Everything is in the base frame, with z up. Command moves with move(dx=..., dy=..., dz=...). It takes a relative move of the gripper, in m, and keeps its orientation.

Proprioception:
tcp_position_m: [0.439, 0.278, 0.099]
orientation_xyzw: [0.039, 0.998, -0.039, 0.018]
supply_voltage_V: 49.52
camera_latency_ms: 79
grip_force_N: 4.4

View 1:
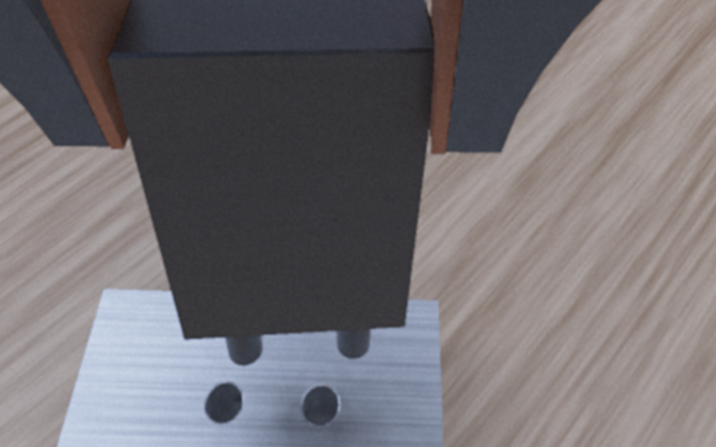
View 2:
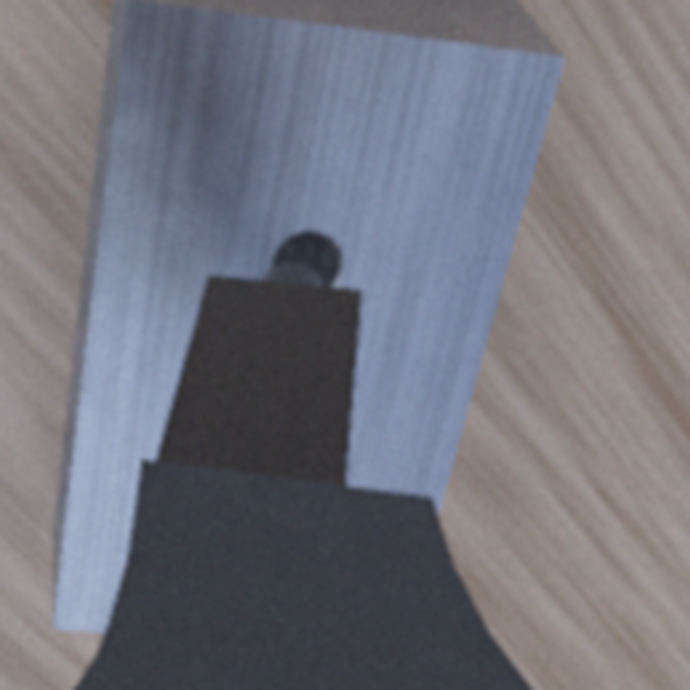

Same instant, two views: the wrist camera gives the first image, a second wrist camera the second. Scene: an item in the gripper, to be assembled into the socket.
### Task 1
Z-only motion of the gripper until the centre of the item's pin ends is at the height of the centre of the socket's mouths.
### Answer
move(dx=0.000, dy=0.000, dz=-0.020)
